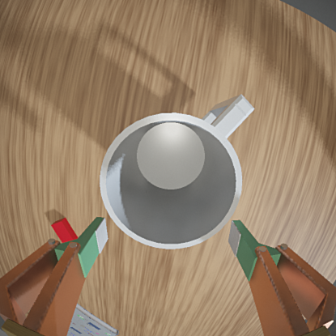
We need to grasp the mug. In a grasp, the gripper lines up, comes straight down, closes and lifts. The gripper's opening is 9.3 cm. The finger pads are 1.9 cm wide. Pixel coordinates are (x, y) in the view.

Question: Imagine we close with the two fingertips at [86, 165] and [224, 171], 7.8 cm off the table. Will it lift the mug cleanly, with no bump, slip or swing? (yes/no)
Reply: no
